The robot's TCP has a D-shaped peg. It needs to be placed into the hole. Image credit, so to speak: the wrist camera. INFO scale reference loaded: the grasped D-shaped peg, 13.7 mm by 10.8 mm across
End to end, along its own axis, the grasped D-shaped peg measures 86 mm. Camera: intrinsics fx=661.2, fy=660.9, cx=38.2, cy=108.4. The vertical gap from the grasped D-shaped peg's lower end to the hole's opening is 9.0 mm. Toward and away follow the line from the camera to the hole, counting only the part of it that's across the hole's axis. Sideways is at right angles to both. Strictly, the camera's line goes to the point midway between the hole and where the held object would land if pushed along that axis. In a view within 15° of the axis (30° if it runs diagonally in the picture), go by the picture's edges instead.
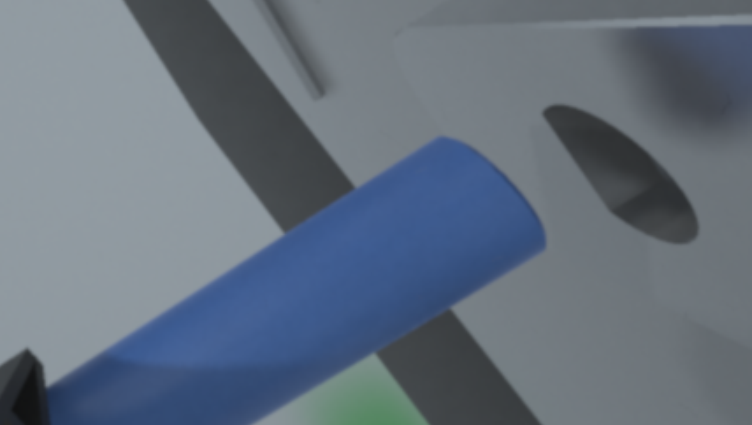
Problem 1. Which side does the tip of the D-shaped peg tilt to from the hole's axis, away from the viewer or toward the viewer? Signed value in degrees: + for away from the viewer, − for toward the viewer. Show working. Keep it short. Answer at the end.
Tip at [491, 189]
30 mm back along its center line: [233, 349]
If it were straight, that would be at [232, 348]
The difference has a component of 0.1 px away from the viewer
At about 1.07 px/mm, that's 0.1 / 1.07 = 0.1 mm
Its tail end leans asin(0.1 / 30) = 0° that way
=> 0

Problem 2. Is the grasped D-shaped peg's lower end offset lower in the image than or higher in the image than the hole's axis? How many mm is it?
higher, 4.1 mm

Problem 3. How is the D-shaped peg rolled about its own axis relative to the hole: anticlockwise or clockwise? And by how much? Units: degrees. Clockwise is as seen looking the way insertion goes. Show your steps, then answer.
Across its tip, its midline runs from [461, 140] to [519, 236]
Matched to the hole, that would run from [454, 138] to [527, 241]
So it's rolled about 10° clockwise
=> clockwise, 10°
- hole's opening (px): [611, 172]
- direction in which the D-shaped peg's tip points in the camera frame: [0.80, -0.58, -0.15]
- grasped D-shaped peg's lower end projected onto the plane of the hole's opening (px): [575, 137]
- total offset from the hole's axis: 4.1 mm
